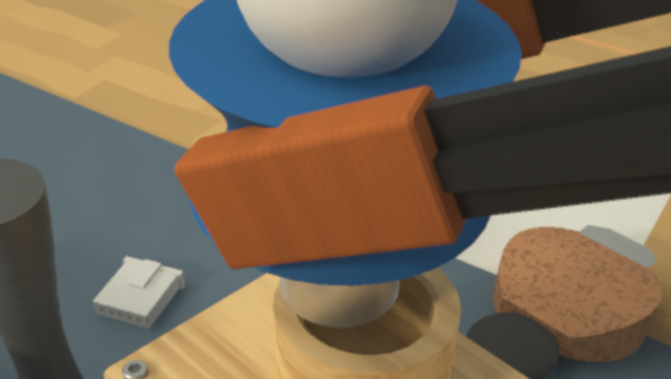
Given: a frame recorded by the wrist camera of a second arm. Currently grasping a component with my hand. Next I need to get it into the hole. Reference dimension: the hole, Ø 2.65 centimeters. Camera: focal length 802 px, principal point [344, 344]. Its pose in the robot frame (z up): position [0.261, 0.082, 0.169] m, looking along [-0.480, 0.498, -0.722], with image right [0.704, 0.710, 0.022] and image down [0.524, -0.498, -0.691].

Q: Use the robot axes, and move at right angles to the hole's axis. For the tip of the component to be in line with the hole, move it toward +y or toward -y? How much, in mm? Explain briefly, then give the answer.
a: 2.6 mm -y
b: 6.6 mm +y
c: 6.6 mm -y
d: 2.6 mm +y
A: Move to the right ≈ 5.5 mm, along [0.73, 0.69, 0.00]
Move further from the camera ≈ -1.6 mm, along [-0.69, 0.73, 0.00]
y: 5.5 × 0.69 + -1.6 × 0.73 = 2.6 mm
Final answer: d
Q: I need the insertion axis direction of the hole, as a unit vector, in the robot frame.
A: [0.00, 0.00, -1.00]
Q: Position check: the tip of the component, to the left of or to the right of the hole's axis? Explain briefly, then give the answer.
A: Tip at [339, 288], hole at [367, 302]
Gap along the axis ≈ 2.0 mm
Pushed straight in, it lands at [339, 295]
Its miss has a component of 27.8 px to the left
Scale that way ≈ 5.09 px/mm
Offset = 27.8 / 5.09 = 5.5 mm
Final answer: Left
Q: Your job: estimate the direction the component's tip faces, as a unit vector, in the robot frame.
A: [0.00, 0.00, -1.00]
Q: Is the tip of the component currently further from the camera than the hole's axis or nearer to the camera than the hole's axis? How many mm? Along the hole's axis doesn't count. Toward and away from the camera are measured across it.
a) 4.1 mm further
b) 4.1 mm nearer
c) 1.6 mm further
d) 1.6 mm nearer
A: c
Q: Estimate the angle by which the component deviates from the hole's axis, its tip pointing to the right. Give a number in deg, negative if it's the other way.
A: 0
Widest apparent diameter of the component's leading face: 112 px
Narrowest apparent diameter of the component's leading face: 75 px
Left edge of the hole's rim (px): [299, 299]
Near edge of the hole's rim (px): [365, 351]
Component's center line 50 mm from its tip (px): [345, 41]
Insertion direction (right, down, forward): [-0.02, 0.69, 0.72]
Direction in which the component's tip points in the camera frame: [-0.02, 0.69, 0.72]
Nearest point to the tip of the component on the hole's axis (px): [367, 294]
